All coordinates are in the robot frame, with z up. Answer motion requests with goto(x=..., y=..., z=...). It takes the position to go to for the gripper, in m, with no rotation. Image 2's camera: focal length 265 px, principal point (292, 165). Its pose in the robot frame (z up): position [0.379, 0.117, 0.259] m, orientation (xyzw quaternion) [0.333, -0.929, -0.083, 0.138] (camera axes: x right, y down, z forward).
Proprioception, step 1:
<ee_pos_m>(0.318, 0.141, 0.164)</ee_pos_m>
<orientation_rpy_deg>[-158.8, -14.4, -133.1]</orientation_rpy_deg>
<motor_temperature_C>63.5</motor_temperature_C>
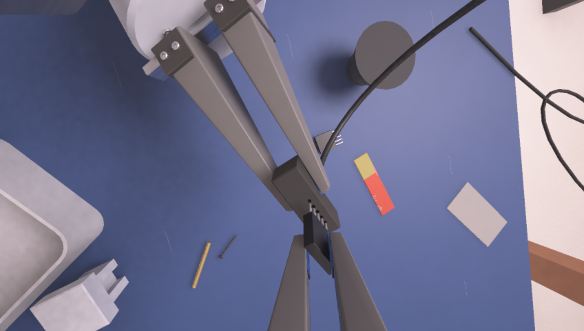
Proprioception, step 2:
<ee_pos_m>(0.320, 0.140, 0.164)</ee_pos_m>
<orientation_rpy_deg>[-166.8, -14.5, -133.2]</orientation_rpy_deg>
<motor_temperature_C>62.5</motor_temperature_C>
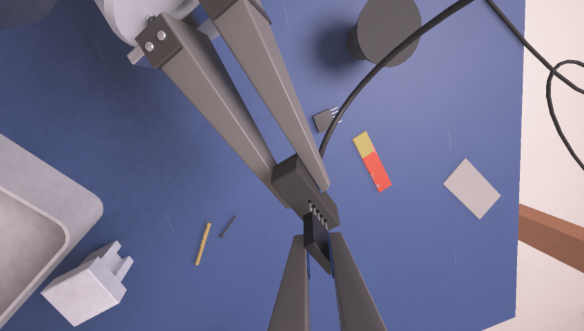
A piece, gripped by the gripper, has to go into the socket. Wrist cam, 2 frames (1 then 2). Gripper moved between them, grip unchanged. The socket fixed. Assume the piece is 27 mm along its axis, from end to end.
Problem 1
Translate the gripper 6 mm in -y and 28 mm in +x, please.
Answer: goto(x=0.348, y=0.134, z=0.164)
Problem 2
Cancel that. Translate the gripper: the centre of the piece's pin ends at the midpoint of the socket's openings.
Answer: goto(x=0.320, y=0.139, z=0.162)
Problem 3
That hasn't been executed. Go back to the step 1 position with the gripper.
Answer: goto(x=0.318, y=0.141, z=0.164)
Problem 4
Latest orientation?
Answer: [-166.8, -14.5, -133.2]
